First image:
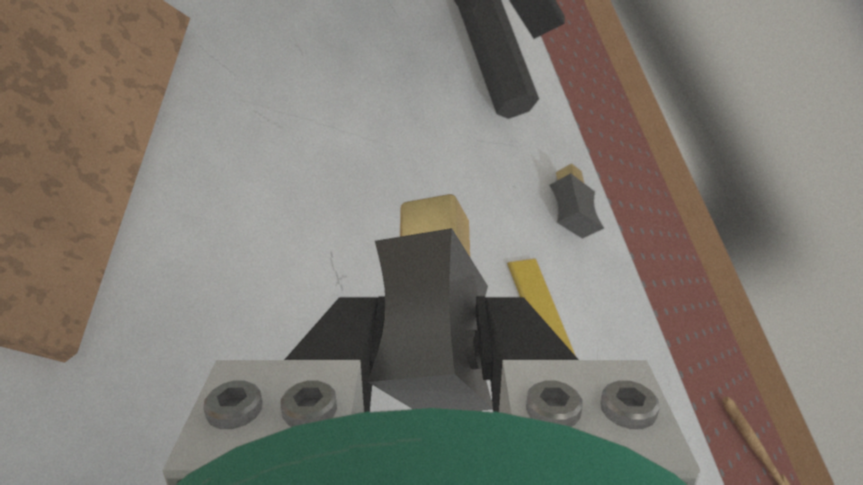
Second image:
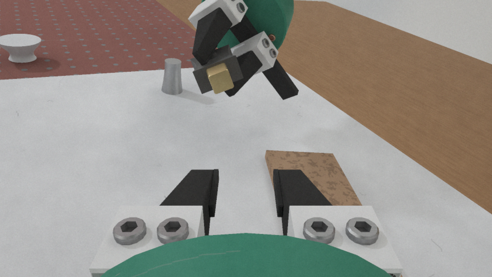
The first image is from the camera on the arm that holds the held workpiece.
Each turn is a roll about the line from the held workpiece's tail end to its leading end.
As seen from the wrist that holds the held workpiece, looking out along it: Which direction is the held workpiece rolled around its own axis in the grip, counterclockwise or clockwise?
Counterclockwise
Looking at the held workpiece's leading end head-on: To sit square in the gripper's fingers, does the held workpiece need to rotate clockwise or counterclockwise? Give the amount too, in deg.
Counterclockwise, 19°
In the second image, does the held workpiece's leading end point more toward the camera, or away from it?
Toward
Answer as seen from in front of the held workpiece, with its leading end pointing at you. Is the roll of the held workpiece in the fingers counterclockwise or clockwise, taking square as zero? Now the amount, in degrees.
Clockwise, 19°
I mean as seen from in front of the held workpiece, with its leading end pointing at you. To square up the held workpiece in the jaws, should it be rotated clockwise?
No
